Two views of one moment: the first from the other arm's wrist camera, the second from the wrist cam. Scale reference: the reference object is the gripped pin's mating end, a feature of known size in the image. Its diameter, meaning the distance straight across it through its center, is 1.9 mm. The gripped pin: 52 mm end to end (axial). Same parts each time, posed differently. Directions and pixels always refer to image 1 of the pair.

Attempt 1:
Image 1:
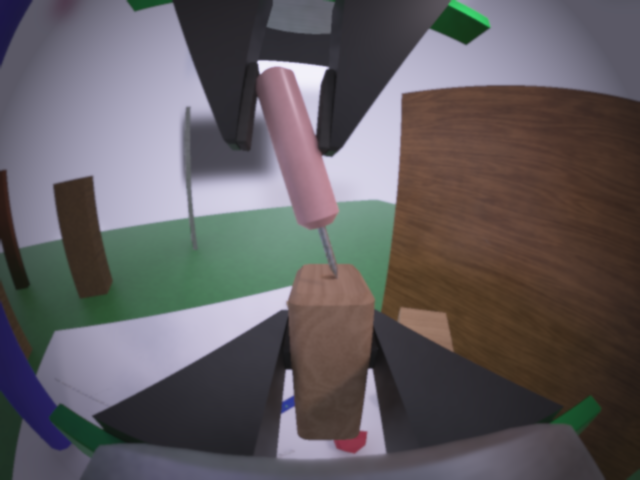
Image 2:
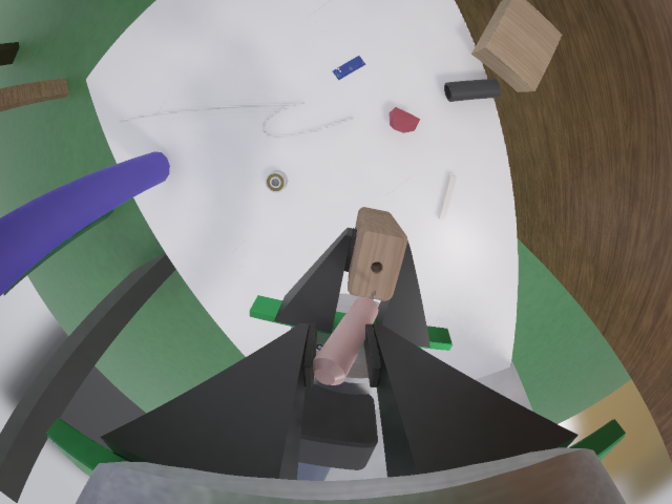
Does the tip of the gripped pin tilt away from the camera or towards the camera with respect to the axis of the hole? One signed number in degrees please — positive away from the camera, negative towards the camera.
5
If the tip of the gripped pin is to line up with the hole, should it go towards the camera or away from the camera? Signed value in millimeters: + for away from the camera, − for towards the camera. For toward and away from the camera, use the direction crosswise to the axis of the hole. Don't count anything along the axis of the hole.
9.1
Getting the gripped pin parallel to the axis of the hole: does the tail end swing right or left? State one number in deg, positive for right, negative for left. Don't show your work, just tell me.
17
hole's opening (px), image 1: [329, 276]
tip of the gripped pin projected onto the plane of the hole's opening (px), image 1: [337, 287]

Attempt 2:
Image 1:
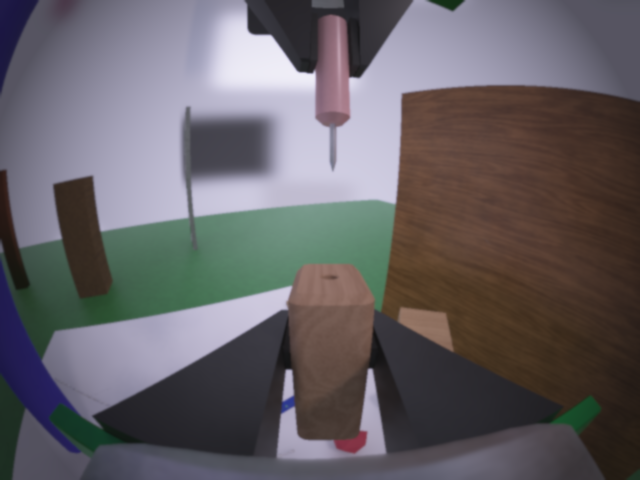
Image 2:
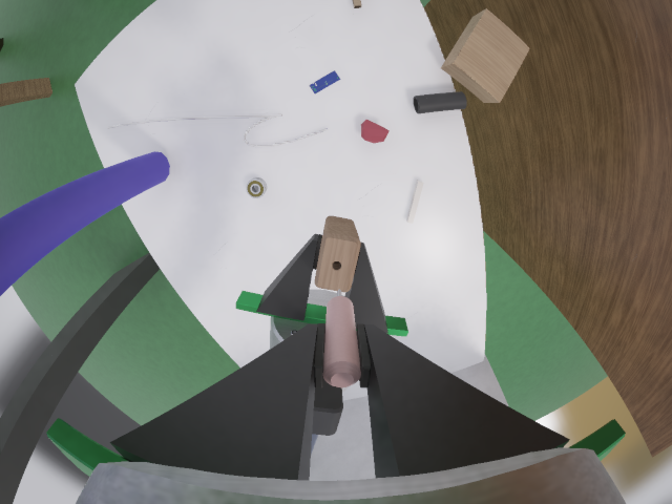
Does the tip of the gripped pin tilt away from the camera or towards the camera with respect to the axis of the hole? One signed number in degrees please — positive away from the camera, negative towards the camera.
0
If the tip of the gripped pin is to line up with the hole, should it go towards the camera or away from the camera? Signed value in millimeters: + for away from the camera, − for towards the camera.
-0.8
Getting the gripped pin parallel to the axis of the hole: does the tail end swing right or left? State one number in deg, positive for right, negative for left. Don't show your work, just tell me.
0
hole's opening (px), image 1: [329, 276]
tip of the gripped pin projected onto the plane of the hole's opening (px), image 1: [332, 275]

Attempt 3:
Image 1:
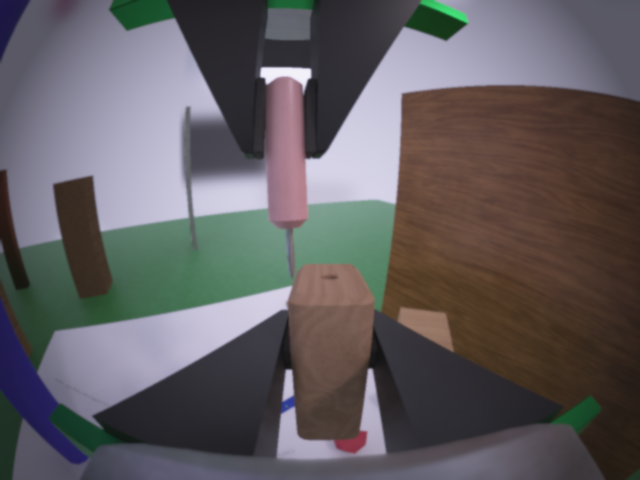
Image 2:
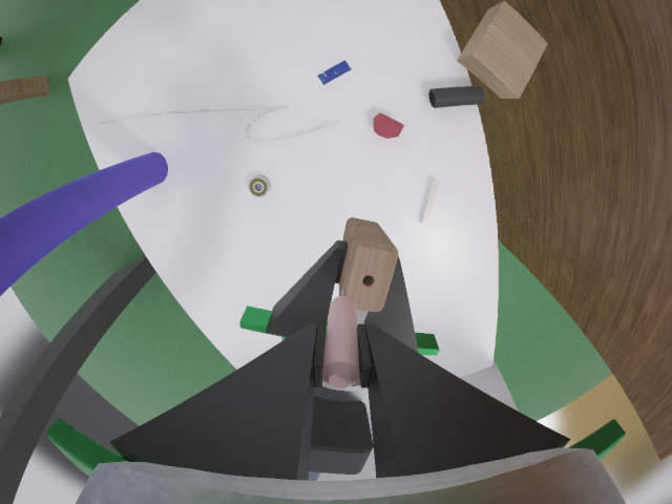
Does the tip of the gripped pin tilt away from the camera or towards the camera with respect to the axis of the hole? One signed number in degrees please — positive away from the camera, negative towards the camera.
1
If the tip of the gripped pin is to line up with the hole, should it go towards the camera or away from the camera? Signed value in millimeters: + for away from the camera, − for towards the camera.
4.6
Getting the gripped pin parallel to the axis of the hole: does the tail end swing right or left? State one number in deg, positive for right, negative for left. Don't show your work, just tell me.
2
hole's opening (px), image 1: [329, 276]
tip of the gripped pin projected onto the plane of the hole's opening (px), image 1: [292, 281]
